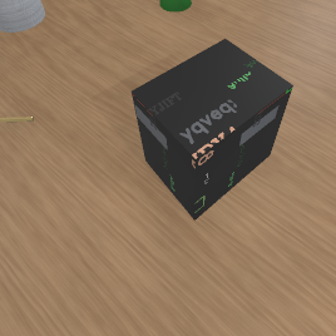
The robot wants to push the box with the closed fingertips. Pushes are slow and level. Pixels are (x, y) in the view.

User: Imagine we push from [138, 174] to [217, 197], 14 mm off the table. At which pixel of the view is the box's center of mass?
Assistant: [210, 127]

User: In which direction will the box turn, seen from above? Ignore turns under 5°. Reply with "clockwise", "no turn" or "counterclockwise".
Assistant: counterclockwise
